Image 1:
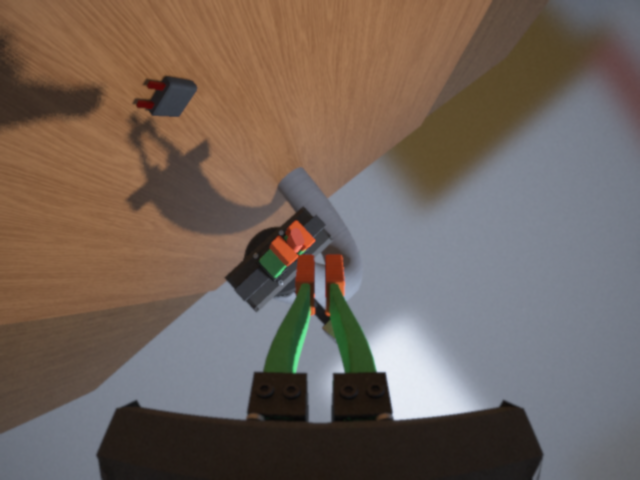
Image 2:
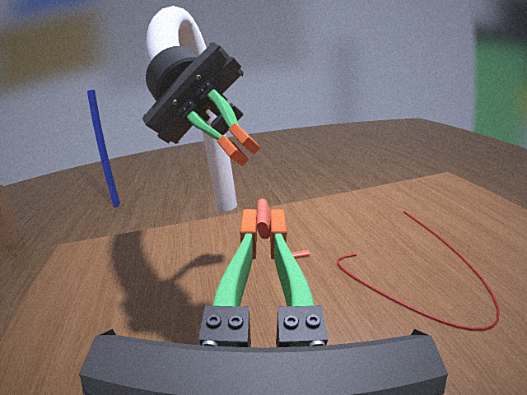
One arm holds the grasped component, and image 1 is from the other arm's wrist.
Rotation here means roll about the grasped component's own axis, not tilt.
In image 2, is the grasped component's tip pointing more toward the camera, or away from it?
away

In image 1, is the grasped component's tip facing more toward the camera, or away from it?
toward

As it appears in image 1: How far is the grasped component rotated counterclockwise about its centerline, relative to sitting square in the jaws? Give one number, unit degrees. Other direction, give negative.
-19

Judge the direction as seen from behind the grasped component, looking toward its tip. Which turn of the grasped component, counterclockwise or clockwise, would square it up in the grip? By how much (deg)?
clockwise, 19°
